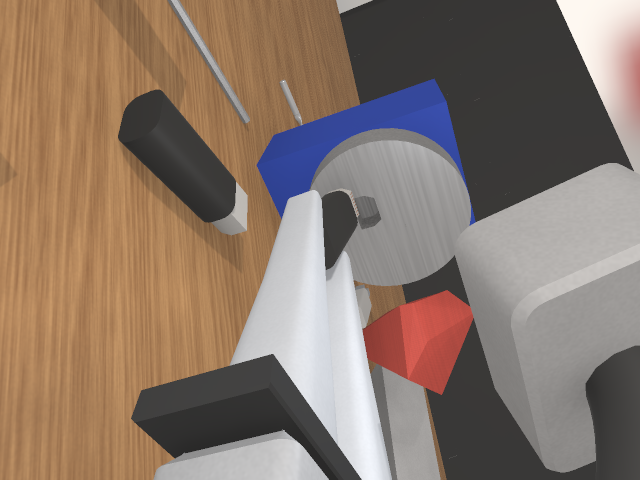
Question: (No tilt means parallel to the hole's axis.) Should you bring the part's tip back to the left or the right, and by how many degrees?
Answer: The left, 9.9°
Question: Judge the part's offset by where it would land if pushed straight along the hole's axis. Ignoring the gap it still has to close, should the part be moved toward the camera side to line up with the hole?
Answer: No
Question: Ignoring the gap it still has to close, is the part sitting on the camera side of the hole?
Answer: Yes
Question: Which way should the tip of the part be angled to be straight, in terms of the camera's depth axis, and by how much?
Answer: Toward the camera, 9.4°
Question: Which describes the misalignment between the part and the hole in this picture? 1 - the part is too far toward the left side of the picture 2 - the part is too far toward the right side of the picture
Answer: 1
